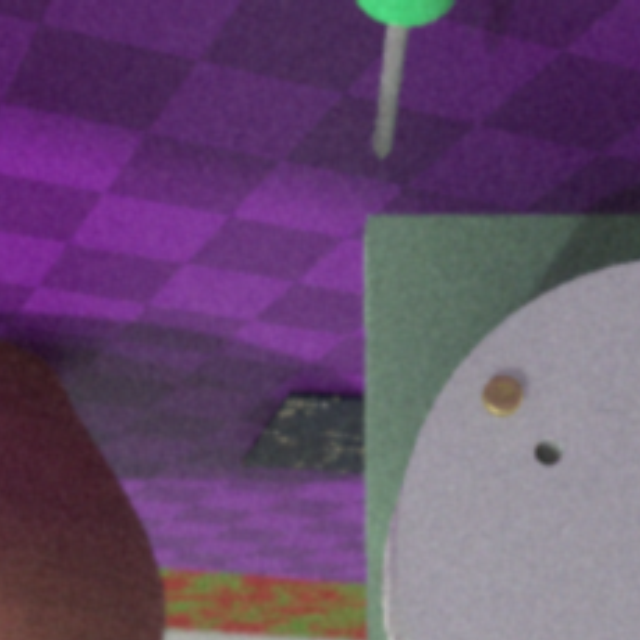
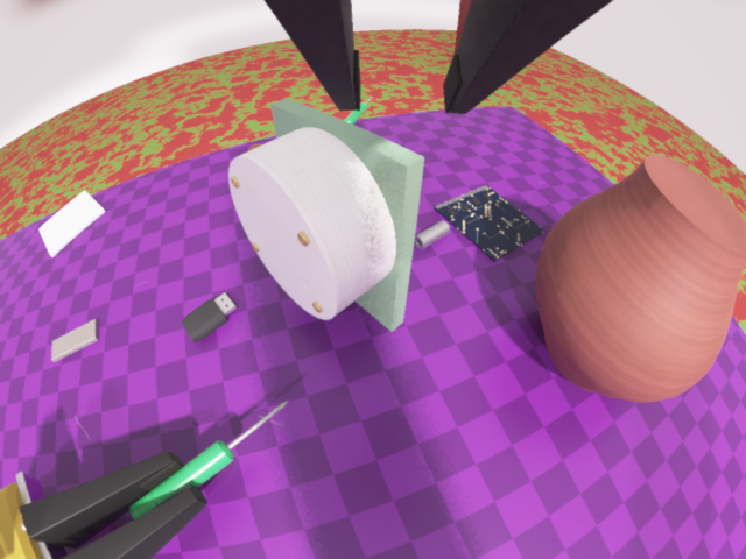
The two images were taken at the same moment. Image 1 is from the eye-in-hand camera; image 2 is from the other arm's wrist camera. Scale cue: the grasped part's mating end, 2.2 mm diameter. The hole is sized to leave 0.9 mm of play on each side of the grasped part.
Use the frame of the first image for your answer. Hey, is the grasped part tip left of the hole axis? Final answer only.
yes

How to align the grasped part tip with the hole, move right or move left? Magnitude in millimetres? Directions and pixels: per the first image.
right, 33.4 mm

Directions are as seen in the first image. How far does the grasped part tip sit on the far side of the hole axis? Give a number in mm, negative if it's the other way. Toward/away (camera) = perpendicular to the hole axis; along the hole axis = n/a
15.8

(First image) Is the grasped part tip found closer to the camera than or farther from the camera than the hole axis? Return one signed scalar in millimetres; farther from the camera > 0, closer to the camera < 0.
15.8

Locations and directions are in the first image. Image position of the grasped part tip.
(380, 158)

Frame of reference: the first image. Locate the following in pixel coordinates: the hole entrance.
(548, 452)

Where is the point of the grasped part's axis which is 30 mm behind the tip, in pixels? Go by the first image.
(399, 17)

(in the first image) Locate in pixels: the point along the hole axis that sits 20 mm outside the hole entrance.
(575, 410)

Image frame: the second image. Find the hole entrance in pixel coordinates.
(307, 287)

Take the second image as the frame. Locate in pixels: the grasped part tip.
(288, 400)

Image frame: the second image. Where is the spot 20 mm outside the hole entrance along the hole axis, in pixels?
(272, 312)

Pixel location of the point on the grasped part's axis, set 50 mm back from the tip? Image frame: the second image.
(205, 465)

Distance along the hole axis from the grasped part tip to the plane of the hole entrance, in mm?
37.7 mm

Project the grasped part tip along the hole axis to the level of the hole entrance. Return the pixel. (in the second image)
(349, 351)

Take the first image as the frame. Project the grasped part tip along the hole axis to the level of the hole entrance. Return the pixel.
(364, 279)
